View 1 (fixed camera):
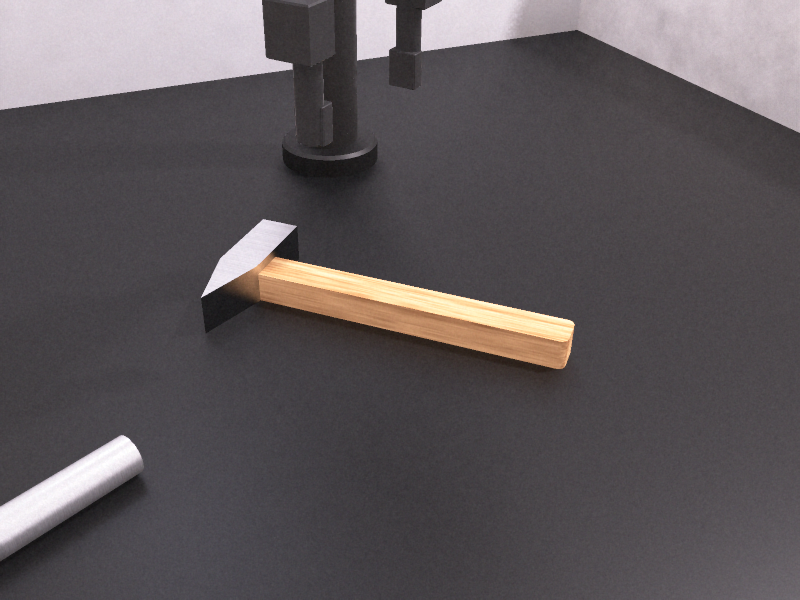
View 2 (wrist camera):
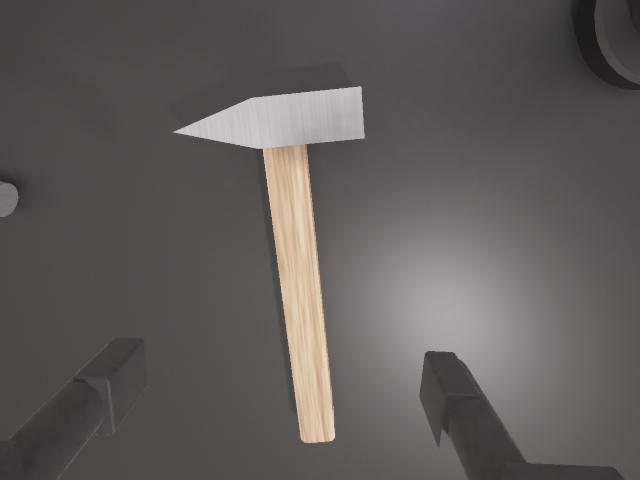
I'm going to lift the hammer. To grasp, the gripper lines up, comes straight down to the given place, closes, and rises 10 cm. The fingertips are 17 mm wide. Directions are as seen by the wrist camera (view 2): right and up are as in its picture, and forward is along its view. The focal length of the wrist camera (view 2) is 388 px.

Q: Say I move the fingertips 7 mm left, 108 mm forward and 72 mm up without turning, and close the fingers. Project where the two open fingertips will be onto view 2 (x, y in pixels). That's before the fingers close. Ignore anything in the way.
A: [212, 194] and [366, 201]

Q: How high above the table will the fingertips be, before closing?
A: 25 mm

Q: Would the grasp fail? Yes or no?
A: Yes

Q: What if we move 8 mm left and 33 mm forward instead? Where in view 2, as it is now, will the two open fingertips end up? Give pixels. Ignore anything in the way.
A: [162, 339] and [384, 348]

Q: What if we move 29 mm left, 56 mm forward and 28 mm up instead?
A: [139, 271] and [334, 280]

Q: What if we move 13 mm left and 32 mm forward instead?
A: [149, 339] and [372, 349]

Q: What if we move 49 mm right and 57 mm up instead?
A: [285, 201] and [559, 214]

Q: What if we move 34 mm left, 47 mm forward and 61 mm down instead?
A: [118, 459] and [323, 468]

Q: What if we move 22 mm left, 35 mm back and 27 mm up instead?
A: [4, 303] and [374, 319]

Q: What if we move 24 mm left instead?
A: [77, 363] and [352, 375]

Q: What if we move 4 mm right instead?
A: [158, 363] and [433, 375]
